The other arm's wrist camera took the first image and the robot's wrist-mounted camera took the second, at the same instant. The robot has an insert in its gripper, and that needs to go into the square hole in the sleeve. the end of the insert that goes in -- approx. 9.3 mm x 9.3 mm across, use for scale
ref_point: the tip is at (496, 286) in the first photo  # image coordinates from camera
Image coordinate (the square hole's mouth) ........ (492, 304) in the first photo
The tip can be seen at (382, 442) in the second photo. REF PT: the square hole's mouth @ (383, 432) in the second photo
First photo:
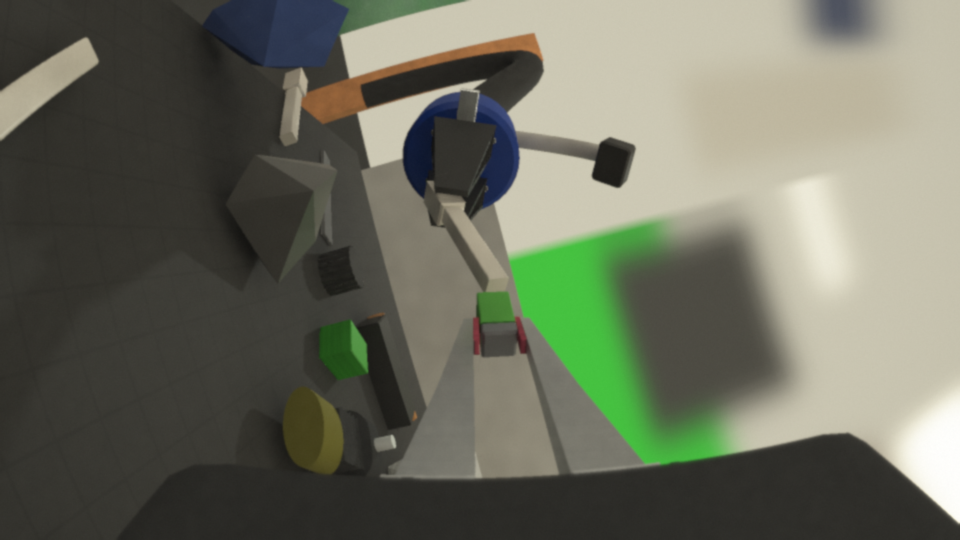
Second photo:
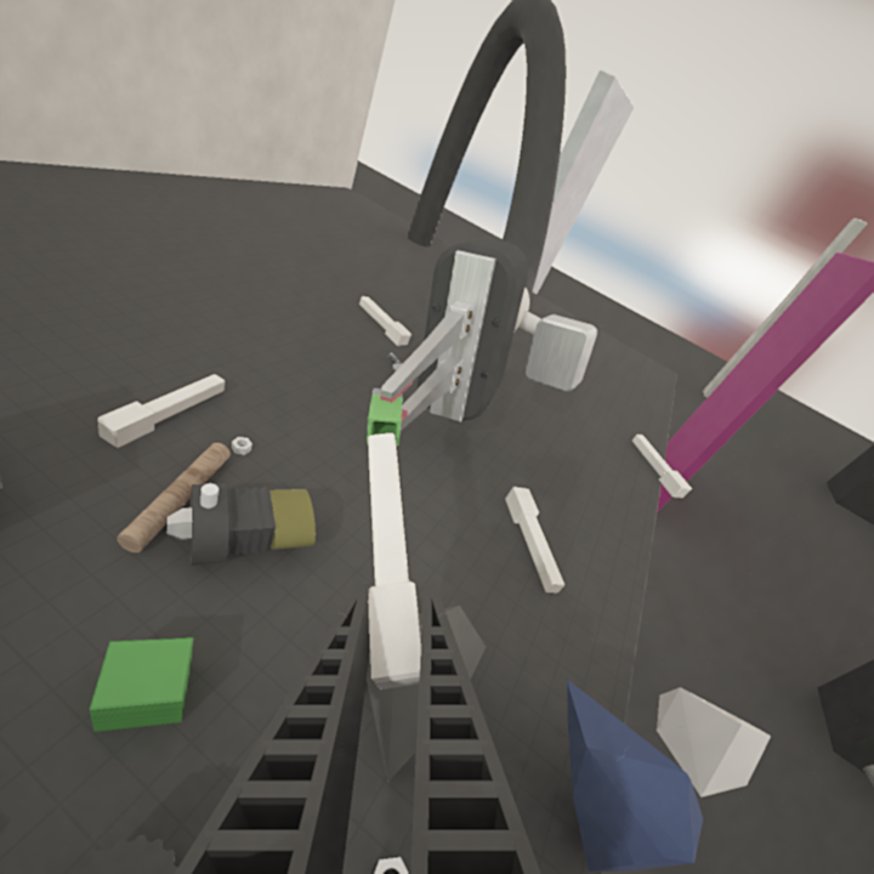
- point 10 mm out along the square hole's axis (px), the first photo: (489, 289)
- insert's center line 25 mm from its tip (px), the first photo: (474, 250)
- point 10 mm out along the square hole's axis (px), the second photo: (382, 447)
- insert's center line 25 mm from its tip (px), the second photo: (386, 502)
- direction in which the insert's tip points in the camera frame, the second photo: [-0.13, -0.80, 0.59]
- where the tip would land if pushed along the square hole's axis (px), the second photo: (384, 425)
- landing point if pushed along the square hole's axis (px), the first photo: (500, 304)

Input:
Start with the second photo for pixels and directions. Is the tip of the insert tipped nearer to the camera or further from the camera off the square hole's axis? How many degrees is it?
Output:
nearer, 18°

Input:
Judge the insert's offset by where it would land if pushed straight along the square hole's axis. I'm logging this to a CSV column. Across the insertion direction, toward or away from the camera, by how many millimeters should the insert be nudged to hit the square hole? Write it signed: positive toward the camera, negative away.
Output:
-3.3

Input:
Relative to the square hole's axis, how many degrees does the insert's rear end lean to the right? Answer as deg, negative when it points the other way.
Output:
+8

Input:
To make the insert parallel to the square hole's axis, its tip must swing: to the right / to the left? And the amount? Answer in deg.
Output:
right, 8°
